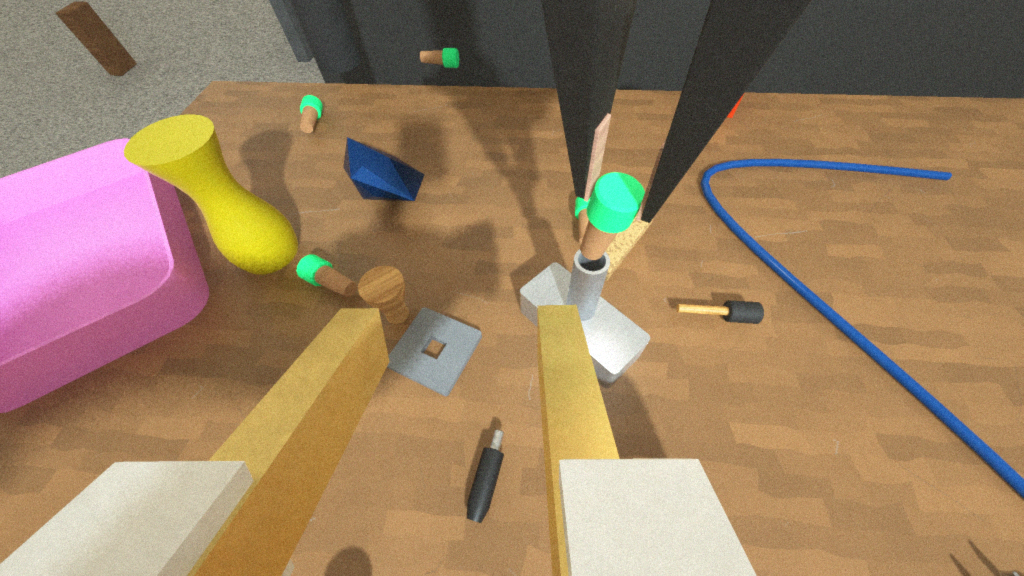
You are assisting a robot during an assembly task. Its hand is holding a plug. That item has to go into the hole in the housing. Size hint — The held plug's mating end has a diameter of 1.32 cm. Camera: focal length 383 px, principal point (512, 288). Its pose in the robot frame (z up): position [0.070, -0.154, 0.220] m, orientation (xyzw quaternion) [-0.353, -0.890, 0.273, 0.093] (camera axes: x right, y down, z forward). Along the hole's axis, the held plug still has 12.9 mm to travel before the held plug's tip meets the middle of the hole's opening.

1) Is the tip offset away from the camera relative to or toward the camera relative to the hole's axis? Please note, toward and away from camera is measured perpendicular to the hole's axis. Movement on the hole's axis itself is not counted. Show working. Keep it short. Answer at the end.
Tip at (591, 249), hole at (592, 259)
Gap along the axis ≈ 12.9 mm
Pushed straight in, it lands at (587, 266)
Its miss has a component of 7.3 px toward the camera
Scale that way ≈ 1.62 px/mm
Offset = 7.3 / 1.62 = 4.5 mm
So: Toward
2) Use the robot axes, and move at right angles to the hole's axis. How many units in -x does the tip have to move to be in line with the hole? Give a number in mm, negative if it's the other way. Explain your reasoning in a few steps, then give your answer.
Move right ≈ 1.2 mm, along [-0.51, 0.86, 0.00]
Move away from the camera ≈ 4.5 mm, along [-0.86, -0.51, 0.00]
x: 1.2 × -0.51 + 4.5 × -0.86 = -4.5 mm
So: 4.5
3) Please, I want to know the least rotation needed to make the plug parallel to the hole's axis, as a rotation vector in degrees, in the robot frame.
[9, -1, 0]
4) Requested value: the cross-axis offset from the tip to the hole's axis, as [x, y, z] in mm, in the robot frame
[-4.5, -1.3, 0.0]
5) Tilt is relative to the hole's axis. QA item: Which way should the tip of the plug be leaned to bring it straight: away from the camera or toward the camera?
The tip should be leaned 5° toward the camera.
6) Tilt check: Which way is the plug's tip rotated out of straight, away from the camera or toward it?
The tip is rotated 5° away from the camera.
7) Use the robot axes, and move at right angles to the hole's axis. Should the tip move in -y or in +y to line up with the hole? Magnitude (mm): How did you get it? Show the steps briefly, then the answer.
Move right ≈ 1.2 mm, along [-0.51, 0.86, 0.00]
Move away from the camera ≈ 4.5 mm, along [-0.86, -0.51, 0.00]
y: 1.2 × 0.86 + 4.5 × -0.51 = -1.3 mm
So: -y, 1.3 mm
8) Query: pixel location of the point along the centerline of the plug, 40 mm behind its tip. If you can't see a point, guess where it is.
(620, 191)
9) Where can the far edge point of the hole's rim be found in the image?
(594, 249)
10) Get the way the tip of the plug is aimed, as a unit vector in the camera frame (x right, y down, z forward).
[-0.07, 0.44, 0.90]
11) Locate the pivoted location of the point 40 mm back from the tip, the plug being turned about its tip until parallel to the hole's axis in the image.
(607, 180)
